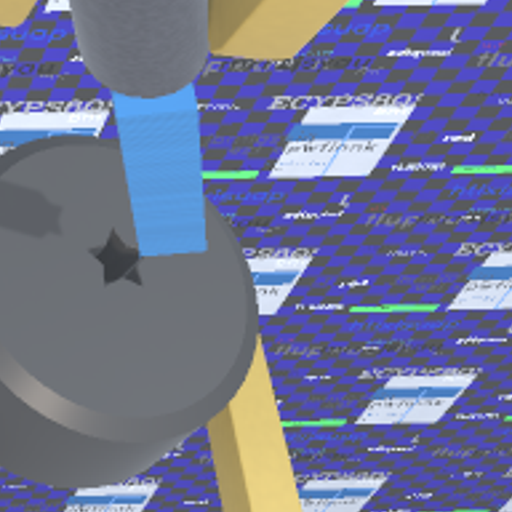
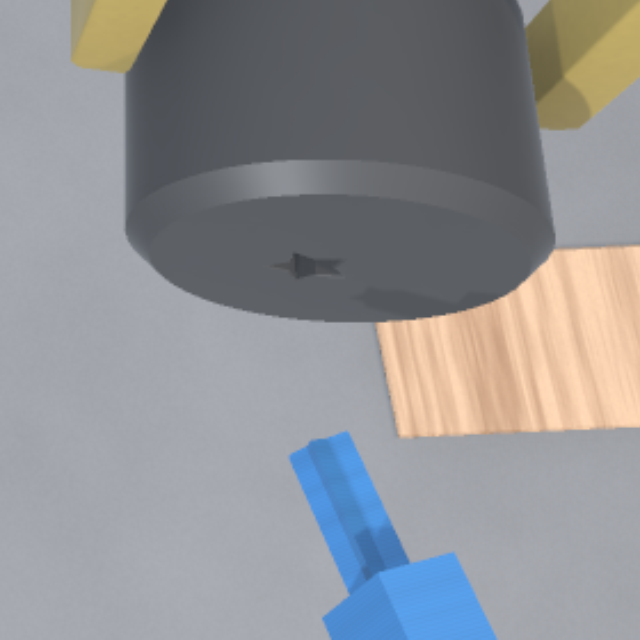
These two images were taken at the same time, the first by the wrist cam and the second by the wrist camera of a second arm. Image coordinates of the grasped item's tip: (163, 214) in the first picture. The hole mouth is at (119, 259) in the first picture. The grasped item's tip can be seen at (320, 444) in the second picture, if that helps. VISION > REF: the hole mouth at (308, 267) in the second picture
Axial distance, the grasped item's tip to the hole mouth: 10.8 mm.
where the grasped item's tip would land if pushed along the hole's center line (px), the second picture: (309, 266)
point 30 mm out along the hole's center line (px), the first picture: (255, 110)
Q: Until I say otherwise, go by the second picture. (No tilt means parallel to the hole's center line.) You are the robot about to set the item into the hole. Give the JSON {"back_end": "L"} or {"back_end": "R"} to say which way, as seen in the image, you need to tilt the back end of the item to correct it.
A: {"back_end": "L"}
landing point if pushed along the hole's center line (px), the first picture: (119, 261)
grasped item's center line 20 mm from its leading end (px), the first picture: (154, 136)
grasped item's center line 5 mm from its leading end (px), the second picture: (360, 530)
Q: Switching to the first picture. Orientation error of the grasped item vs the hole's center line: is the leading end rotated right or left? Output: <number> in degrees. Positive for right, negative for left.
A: 21
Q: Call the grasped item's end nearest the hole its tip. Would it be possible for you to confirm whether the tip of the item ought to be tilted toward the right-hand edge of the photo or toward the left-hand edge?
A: It ought to be tilted toward the left-hand edge.
